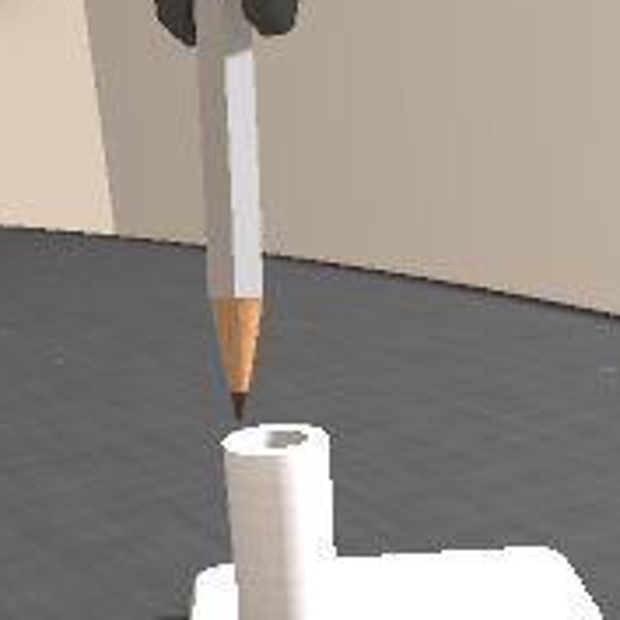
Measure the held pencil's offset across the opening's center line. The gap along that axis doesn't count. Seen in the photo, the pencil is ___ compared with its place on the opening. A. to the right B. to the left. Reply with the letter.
B

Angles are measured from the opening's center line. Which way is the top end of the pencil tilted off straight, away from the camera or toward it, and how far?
Away from the camera, 6 degrees

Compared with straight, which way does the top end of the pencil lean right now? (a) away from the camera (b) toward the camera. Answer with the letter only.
a

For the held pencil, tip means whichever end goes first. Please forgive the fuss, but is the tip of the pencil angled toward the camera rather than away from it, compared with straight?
Yes

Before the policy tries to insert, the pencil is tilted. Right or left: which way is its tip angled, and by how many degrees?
Left, 4 degrees

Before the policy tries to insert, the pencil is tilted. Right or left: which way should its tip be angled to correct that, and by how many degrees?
Right, 4 degrees

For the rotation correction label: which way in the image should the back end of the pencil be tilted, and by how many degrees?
Left, 4°

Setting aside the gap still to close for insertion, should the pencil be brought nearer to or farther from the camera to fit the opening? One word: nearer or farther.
nearer
